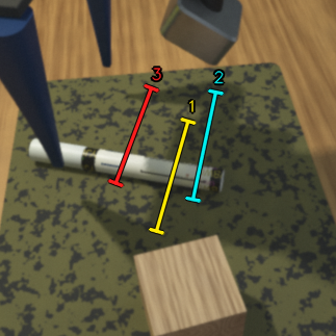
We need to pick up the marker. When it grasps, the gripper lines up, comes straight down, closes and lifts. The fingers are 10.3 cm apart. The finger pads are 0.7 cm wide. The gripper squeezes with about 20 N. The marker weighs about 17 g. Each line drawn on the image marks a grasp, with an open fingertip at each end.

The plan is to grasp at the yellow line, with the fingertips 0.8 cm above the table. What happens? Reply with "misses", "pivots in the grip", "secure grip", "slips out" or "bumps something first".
secure grip
